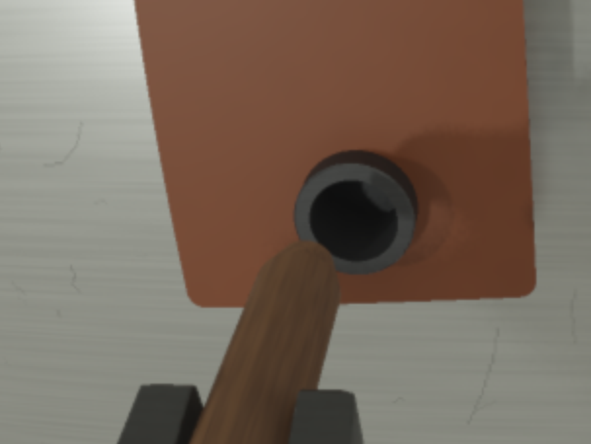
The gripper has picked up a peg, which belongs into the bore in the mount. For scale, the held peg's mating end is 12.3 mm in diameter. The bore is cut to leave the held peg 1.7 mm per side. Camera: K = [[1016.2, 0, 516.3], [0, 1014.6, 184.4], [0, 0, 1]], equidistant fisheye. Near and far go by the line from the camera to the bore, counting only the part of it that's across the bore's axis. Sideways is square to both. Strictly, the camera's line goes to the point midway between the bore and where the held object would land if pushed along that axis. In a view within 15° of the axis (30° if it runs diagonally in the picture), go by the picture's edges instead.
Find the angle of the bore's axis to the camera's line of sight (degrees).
26.6°
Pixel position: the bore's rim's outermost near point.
[367, 183]
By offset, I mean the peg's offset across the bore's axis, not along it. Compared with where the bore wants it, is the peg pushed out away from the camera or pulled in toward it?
Pulled in
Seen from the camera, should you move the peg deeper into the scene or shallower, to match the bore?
Deeper
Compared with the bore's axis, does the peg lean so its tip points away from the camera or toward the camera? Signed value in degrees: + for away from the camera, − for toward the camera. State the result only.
-1.6
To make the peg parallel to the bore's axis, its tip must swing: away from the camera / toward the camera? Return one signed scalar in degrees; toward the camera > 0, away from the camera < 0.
-1.6
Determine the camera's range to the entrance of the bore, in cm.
17.8 cm
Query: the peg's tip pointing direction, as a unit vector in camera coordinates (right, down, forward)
[-0.01, -0.42, 0.91]
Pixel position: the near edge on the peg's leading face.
[314, 242]
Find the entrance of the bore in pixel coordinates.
[353, 221]
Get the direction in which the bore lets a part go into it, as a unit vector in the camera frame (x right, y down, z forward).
[0.00, -0.39, 0.92]
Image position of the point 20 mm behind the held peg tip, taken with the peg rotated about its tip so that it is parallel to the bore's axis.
[279, 335]
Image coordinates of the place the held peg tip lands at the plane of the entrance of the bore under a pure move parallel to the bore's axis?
[336, 188]
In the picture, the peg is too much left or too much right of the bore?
Too much left
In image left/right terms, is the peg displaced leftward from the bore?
Yes
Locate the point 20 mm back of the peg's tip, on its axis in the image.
[281, 339]
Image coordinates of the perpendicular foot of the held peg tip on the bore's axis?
[326, 301]
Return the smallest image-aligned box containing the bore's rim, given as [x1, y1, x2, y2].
[309, 180, 398, 261]
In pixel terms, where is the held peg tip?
[306, 264]
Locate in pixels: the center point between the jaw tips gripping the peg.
[253, 408]
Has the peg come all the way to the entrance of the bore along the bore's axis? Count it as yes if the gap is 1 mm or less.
no
